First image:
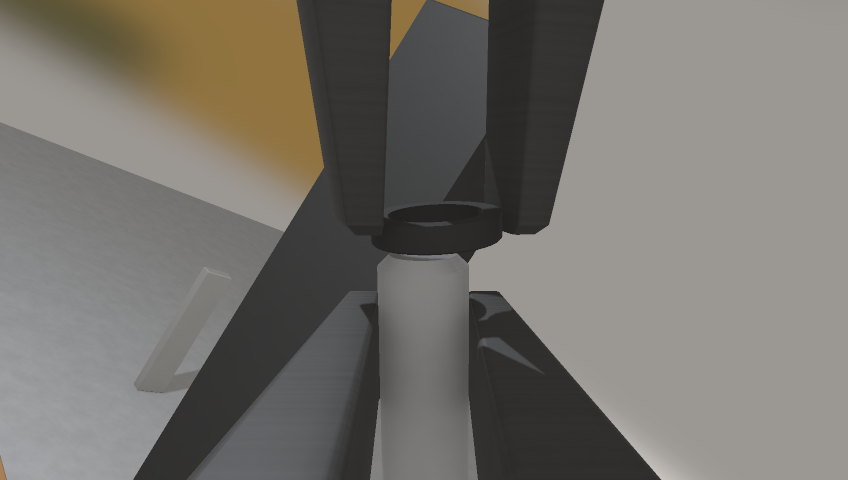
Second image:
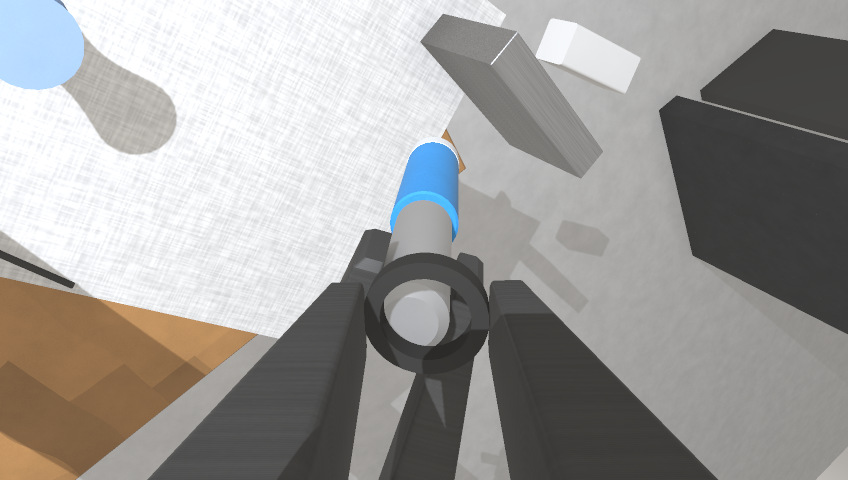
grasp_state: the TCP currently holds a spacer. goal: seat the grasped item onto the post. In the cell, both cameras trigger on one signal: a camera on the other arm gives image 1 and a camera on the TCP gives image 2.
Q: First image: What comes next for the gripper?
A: Swing the spacer's tail end 2° right and 3° away from the camera, pivoting on its leading end. Move the spacer 2.3 mm left and 5.0 mm towards the camera. Then guide it straight on.
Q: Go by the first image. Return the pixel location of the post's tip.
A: (423, 253)
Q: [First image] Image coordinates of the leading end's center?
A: (436, 239)
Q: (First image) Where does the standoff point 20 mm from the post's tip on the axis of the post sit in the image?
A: (421, 129)
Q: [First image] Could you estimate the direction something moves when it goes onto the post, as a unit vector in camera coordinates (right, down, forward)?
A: [0.01, 0.98, 0.18]
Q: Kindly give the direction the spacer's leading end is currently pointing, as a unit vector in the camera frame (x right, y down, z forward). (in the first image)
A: [0.05, 0.97, 0.23]
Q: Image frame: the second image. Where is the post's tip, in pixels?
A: (408, 323)
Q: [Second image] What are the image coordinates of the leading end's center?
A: (427, 307)
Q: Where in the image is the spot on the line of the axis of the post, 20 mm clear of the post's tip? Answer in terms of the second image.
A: (399, 385)
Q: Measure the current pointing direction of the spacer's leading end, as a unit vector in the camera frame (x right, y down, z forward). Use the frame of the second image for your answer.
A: [0.10, -0.39, 0.92]
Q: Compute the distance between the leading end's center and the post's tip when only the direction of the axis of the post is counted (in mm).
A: 1.5 mm
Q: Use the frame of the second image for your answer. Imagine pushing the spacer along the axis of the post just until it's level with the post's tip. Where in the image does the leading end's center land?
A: (428, 304)
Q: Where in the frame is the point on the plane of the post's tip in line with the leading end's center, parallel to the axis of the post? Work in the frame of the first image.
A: (436, 247)
